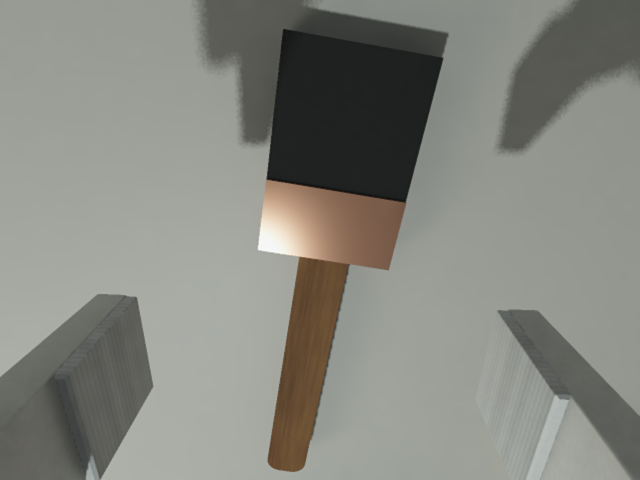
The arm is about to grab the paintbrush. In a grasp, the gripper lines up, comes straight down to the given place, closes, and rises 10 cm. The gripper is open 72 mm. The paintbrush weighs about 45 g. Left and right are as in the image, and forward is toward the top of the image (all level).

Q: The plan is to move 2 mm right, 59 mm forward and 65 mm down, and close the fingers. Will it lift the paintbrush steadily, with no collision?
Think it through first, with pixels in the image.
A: Open fingertips: (211, 51) and (447, 58)
Their height above the table: 8 mm
Way in: clear.
The fingers overlap it by 4 mm from their tips.
Width at the pads: 48 mm
Once gripped, the pads press on it head-on.
Weight: about 45 g
Center of mass: (323, 256), 67 mm horizontally from the middle of where it's gripped
The pads can hold that.
Answer: Yes.

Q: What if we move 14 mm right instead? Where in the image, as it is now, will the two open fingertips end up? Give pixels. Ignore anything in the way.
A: (213, 342) and (551, 356)

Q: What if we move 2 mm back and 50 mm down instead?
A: (213, 253) and (429, 261)

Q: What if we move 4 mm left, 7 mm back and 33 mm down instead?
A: (184, 292) and (425, 301)

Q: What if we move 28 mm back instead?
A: (166, 436) and (465, 449)

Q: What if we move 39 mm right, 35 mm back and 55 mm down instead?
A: (329, 328) and (522, 335)

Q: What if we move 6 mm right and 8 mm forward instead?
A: (166, 310) and (519, 324)
